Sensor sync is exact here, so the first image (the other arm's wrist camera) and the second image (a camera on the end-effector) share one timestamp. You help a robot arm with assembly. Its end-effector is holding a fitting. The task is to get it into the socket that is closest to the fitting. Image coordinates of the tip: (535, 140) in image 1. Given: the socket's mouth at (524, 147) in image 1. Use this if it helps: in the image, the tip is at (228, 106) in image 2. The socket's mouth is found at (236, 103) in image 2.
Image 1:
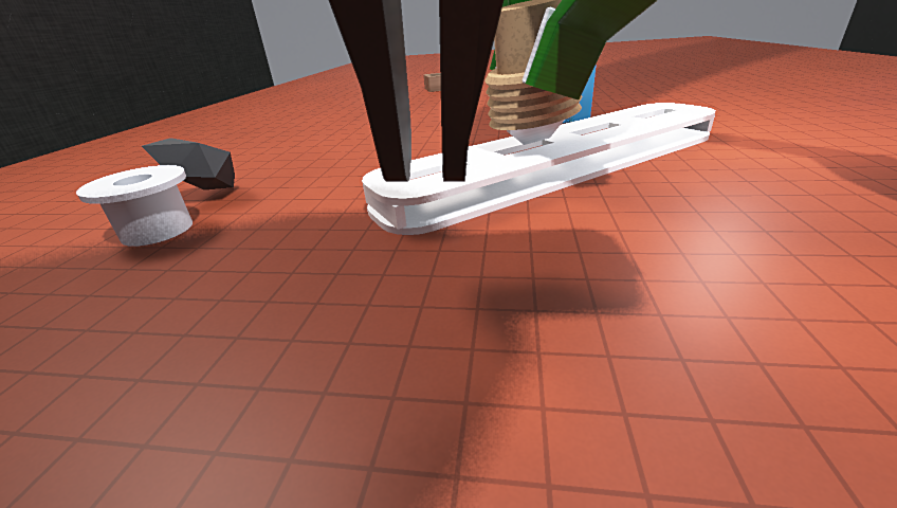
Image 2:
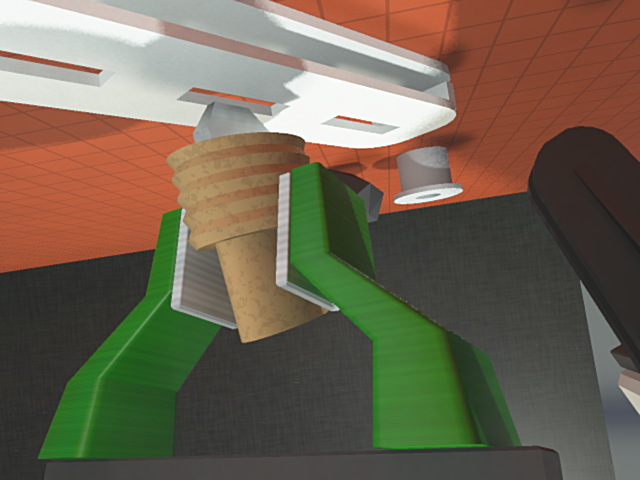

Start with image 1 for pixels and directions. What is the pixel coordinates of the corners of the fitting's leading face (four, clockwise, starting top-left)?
(521, 143), (547, 136), (550, 138), (523, 145)
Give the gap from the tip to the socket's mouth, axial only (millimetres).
2.1 mm
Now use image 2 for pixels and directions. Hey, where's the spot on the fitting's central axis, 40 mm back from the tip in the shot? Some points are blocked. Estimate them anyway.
(282, 302)
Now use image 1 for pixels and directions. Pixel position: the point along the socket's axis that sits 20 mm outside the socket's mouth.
(525, 90)
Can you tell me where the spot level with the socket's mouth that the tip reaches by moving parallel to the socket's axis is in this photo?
(535, 146)
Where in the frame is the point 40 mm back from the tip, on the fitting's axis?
(532, 19)
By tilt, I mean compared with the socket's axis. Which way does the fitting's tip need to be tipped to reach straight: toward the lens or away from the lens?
Toward the lens, by 7°.
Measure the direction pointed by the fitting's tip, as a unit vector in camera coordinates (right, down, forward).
[0.16, 0.79, 0.59]
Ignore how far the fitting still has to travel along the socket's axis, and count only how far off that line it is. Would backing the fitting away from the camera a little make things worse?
Yes
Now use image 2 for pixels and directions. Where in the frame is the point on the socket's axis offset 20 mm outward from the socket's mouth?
(249, 198)
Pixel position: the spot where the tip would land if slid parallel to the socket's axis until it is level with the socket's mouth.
(227, 96)
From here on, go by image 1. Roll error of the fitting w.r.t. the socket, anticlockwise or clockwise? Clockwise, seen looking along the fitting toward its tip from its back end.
Clockwise
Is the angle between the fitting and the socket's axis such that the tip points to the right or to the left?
Right
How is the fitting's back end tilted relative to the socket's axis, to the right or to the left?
Left
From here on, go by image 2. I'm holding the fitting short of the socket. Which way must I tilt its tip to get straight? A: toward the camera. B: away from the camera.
B
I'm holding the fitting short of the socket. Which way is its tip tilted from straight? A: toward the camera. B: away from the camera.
A
